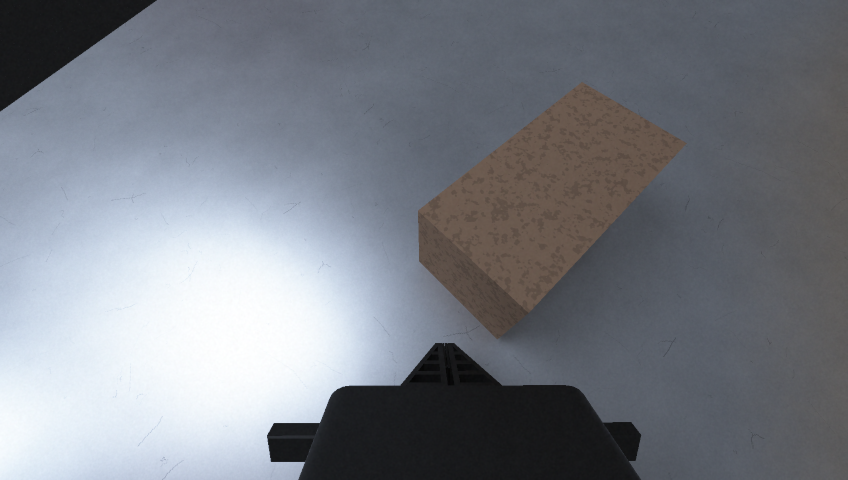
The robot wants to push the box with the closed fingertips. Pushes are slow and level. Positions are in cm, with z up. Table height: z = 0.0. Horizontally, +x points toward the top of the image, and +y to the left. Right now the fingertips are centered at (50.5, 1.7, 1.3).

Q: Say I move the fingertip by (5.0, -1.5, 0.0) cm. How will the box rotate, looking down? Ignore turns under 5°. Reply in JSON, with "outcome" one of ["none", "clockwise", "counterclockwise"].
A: {"outcome": "clockwise"}

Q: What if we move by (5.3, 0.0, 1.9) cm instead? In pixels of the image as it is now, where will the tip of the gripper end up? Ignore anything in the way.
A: (443, 237)

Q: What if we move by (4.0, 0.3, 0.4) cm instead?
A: (437, 274)
